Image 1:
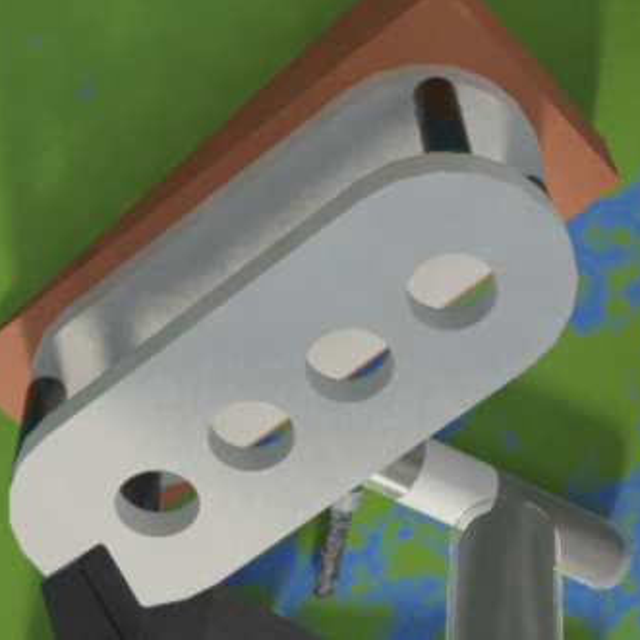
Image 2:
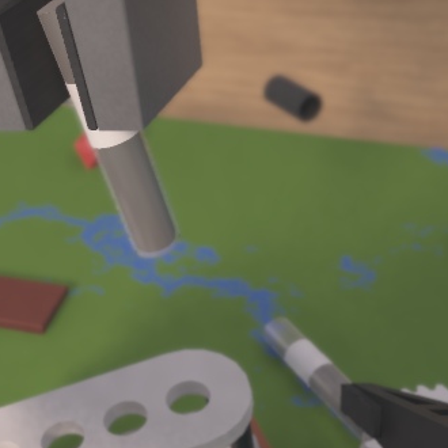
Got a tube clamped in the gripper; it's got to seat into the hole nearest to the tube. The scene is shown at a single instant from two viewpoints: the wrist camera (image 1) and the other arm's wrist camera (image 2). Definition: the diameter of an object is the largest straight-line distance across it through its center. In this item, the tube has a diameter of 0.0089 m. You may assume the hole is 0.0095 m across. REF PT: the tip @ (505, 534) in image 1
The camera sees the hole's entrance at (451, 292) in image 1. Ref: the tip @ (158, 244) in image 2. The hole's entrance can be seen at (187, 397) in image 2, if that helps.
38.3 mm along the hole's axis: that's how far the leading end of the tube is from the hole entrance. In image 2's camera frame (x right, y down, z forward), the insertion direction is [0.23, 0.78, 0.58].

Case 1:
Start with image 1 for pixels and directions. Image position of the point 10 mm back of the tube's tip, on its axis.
(504, 624)

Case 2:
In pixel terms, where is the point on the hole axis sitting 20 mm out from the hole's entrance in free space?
(476, 413)

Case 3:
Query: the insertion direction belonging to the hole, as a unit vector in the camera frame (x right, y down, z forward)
[-0.03, -0.46, 0.89]

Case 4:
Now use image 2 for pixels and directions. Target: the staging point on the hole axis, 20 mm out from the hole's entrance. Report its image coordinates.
(171, 326)

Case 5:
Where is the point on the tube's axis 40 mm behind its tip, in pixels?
(77, 34)

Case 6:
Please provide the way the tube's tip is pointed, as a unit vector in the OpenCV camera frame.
[0.36, 0.79, 0.50]

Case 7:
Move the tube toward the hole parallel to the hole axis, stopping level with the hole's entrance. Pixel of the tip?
(191, 391)

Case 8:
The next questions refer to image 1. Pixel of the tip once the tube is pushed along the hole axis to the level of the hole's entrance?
(452, 277)

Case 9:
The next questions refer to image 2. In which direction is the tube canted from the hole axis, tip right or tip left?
Right

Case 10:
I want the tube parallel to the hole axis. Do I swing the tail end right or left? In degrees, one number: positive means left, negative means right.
-7

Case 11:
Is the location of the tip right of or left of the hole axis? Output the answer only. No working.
Right

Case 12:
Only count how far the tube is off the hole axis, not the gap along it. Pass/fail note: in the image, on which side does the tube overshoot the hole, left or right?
Right

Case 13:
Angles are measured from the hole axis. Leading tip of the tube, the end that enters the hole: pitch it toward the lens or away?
Away

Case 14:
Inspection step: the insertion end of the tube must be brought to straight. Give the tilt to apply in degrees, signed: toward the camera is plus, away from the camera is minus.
-4°

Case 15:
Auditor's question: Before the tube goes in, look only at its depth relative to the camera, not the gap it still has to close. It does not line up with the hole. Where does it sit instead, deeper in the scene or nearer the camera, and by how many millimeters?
Deeper in the scene, 1.5 mm

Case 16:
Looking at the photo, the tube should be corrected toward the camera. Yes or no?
Yes
